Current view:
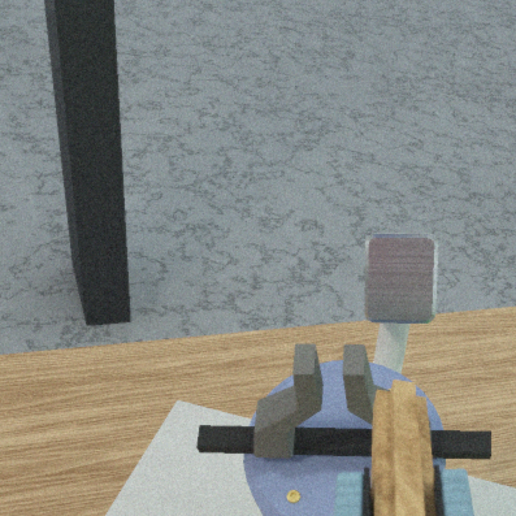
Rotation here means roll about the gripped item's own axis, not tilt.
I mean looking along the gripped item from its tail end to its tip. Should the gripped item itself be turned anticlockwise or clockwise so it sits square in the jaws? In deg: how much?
anticlockwise, 13 degrees
